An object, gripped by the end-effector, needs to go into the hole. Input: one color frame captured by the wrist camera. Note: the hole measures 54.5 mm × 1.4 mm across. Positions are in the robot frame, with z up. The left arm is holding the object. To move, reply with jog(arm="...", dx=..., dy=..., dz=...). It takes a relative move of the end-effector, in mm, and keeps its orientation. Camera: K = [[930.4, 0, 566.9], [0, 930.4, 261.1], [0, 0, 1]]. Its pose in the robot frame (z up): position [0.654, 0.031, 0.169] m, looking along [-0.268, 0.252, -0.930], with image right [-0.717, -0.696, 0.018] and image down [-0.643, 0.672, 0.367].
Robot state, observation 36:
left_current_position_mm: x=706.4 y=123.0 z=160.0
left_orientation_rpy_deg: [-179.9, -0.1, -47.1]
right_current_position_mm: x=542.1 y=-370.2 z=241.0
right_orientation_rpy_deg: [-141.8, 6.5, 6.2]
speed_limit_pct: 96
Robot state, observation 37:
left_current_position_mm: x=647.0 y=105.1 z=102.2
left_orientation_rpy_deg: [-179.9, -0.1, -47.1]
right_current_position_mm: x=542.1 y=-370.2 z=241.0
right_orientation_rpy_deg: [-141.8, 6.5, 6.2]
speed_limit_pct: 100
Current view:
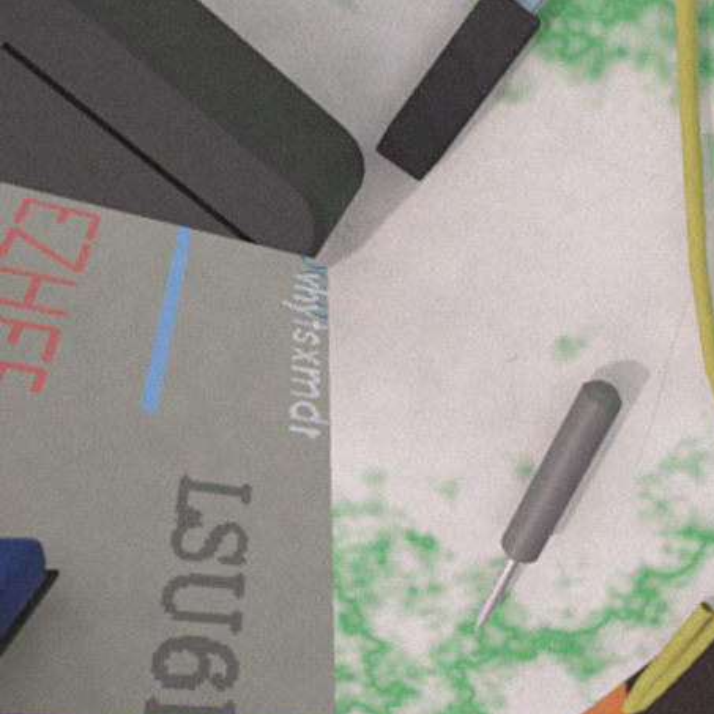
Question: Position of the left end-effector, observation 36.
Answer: x=706.4 y=123.0 z=160.0
